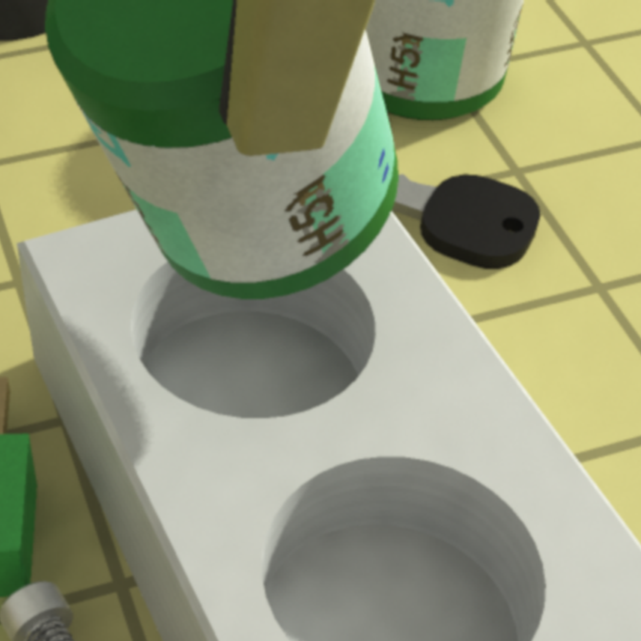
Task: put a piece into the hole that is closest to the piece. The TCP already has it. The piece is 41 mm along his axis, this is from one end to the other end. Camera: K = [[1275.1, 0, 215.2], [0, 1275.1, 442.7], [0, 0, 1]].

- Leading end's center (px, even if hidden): (275, 199)
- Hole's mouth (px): (253, 322)
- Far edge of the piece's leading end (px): (274, 113)
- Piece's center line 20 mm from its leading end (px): (236, 102)
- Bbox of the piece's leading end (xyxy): [170, 111, 385, 294]
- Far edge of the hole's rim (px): (259, 237)
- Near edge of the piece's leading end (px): (276, 292)
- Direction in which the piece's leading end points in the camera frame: [0.28, 0.43, 0.86]
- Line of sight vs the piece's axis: 39.1°
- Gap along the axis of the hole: 18.4 mm
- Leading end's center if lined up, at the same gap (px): (258, 228)
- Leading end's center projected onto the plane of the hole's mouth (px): (269, 294)

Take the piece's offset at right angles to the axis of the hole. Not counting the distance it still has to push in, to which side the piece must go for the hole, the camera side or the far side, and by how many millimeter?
To the camera side, 5.7 mm.

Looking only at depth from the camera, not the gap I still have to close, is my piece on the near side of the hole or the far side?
It's on the far side.

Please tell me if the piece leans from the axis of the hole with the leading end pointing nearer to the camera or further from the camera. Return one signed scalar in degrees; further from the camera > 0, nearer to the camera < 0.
12.0

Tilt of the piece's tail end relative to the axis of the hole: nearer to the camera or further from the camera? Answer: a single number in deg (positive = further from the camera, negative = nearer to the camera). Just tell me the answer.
-12.0
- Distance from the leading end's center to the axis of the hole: 6.1 mm
